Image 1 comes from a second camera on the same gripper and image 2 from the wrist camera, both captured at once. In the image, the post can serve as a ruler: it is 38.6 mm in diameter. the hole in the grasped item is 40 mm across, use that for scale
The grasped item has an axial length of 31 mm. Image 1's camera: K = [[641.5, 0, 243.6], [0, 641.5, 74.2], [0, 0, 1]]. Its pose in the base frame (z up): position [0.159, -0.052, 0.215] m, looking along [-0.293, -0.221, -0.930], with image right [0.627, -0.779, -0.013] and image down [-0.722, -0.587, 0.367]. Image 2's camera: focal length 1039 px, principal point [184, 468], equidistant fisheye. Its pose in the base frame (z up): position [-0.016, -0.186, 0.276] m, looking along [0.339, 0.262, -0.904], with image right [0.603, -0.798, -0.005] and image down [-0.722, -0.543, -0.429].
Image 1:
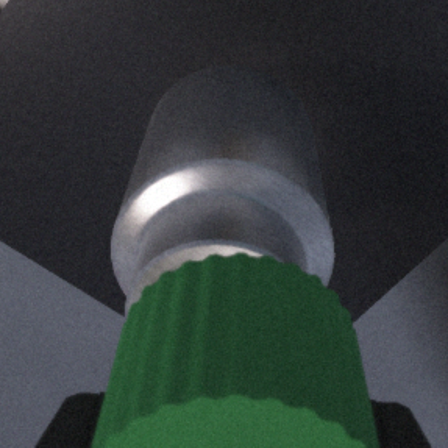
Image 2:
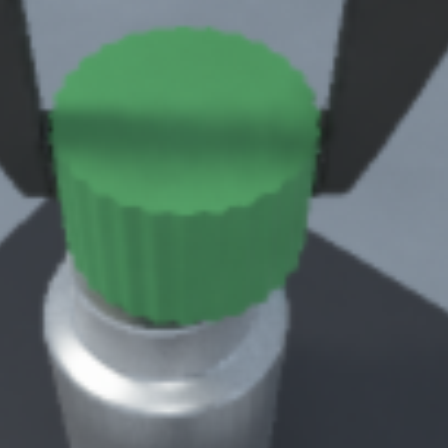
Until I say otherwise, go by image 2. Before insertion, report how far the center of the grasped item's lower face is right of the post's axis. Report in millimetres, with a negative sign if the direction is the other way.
4.5
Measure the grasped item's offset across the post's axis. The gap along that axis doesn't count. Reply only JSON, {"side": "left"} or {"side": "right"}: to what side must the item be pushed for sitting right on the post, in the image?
{"side": "left"}
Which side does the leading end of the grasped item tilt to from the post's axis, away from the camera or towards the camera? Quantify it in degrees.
0°
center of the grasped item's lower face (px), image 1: [238, 349]
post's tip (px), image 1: [217, 320]
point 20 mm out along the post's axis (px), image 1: [212, 402]
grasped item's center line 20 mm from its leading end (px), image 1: [236, 443]
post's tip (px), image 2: [163, 251]
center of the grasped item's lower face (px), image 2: [185, 226]
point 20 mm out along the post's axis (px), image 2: [160, 186]
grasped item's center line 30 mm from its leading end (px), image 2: [184, 116]
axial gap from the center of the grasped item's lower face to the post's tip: 7.9 mm
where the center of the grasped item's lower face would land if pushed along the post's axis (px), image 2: [185, 251]
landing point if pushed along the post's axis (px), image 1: [239, 320]
